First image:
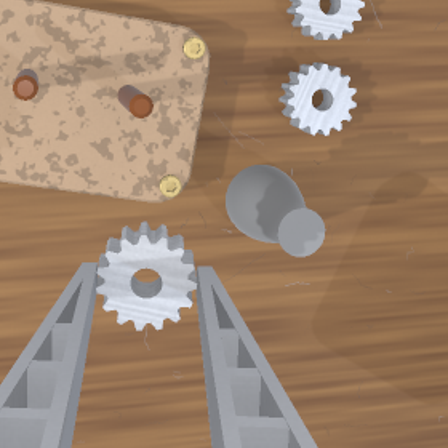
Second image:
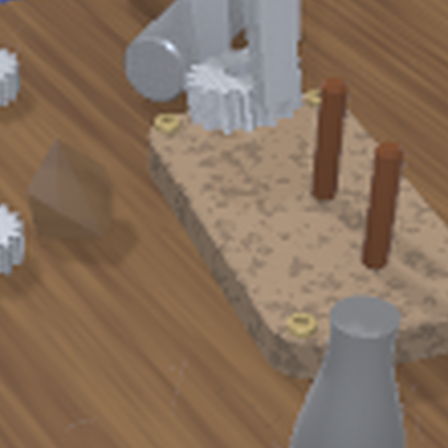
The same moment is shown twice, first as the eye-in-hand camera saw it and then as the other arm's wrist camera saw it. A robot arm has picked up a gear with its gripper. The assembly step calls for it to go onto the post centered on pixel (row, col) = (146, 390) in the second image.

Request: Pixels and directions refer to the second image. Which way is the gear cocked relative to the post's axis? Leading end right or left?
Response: Right

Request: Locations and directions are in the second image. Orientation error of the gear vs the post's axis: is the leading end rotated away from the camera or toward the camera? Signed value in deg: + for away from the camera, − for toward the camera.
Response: -5

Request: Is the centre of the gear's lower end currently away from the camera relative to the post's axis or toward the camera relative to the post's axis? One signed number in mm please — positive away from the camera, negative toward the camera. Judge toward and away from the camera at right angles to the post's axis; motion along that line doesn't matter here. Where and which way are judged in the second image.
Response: -18

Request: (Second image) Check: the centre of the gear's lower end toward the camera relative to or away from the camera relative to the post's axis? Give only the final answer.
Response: Toward

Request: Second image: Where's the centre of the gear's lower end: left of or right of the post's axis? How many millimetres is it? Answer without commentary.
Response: Left, 27 mm
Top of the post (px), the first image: [141, 106]
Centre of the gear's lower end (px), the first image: [146, 268]
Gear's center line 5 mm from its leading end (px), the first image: [146, 278]
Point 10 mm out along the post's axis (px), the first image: [148, 111]
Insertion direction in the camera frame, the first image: [-0.14, -0.05, 0.99]
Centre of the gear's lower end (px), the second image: [246, 108]
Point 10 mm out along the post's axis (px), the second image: [396, 99]
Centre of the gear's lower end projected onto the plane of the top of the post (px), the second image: [241, 185]
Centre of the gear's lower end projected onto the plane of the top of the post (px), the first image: [136, 245]
